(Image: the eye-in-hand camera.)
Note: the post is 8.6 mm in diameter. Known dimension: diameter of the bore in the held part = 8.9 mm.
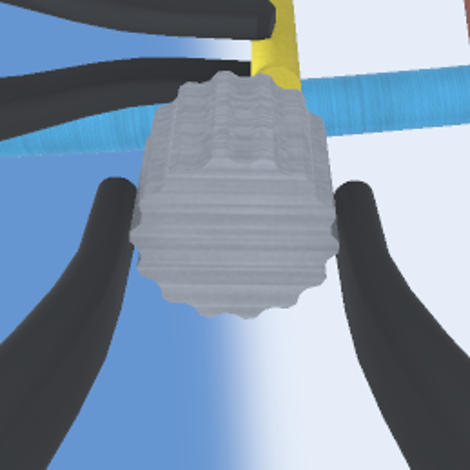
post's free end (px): (276, 89)
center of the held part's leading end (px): (237, 148)
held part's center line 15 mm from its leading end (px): (236, 210)
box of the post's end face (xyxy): [251, 67, 301, 110]
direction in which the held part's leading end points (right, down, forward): [-0.03, -0.49, 0.87]
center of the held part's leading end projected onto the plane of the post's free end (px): (238, 86)
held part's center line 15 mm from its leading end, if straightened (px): (236, 210)
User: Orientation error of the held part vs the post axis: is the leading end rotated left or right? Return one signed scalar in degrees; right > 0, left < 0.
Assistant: 0
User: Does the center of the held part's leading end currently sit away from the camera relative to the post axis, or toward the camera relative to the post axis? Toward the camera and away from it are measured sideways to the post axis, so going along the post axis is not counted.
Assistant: toward
